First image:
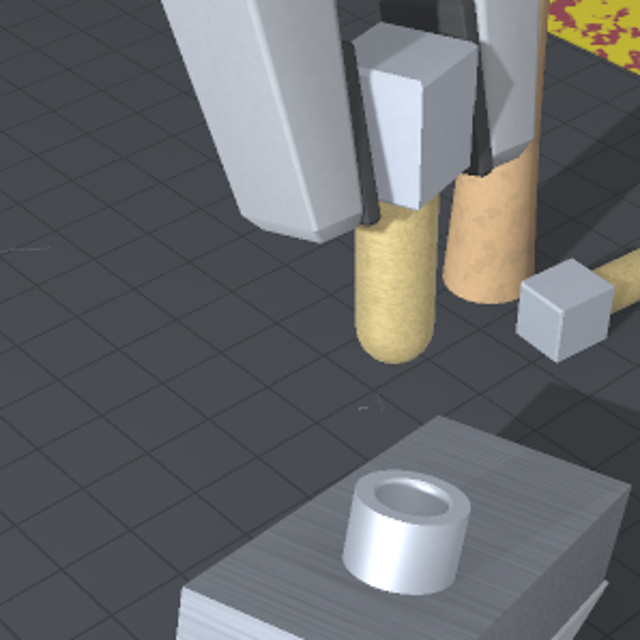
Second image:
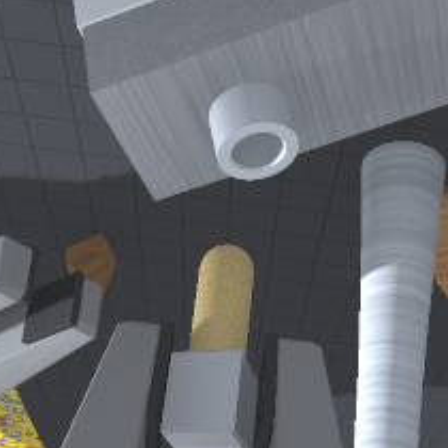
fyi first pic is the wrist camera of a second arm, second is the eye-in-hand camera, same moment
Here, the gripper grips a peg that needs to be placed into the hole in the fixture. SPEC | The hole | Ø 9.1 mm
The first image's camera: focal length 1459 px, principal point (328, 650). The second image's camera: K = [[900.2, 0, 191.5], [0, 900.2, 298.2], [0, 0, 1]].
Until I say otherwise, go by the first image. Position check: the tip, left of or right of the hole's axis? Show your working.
Tip at (394, 356), hole at (413, 497)
Gap along the axis ≈ 19.7 mm
Pushed straight in, it lands at (364, 512)
Its miss has a component of 44.2 px left
Scale that way ≈ 8.35 px/mm
Offset = 44.2 / 8.35 = 5.3 mm
So: left
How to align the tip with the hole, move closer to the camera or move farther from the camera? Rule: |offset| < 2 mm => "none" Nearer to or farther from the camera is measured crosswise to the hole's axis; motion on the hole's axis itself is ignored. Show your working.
The first image: tip at (394, 356), hole at (413, 497)
The second image: tip at (229, 249), hole at (258, 152)
Let g be the gap along the axis, d the offset away from the first image's camera, and s the offset to the right in the first image
s ≈ -5.3 mm
In the first image it looks 14.8 mm out along the axis: 0.9 g + 0.44 d + 0.01 s = 14.8
In the second image it looks -8.3 mm across the axis (right is positive): 0.89 d + 0.46 s = -8.3
Solving: g = 19.7 mm, d = -6.6 mm
So: farther
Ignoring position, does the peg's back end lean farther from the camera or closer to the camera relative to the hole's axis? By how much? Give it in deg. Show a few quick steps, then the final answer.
If it were straight, the peg would be seen about 69° from end-on
It's seen about 57° from end-on
Its back end leans 69 - 57 = 12° closer to the camera, so its tip points farther from the camera
So: closer, 12°
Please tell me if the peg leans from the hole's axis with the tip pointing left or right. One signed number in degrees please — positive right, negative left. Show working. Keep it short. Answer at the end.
Tip at (394, 356)
30 mm back along its center line: (398, 91)
If it were straight, that would be at (447, 75)
The difference has a component of 42.5 px left
At about 10.21 px/mm, that's 42.5 / 10.21 = 4.2 mm
Its back end leans asin(4.2 / 30) = 8° that way, so its tip points right
So: 8
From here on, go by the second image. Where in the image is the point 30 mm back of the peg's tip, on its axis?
(209, 421)
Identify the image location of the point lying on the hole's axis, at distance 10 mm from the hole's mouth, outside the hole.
(269, 196)
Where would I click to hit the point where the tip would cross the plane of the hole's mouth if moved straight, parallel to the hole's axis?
(209, 158)
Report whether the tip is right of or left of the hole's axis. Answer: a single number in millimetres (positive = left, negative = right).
8.4
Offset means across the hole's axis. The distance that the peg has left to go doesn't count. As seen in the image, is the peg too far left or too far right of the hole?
Too far left
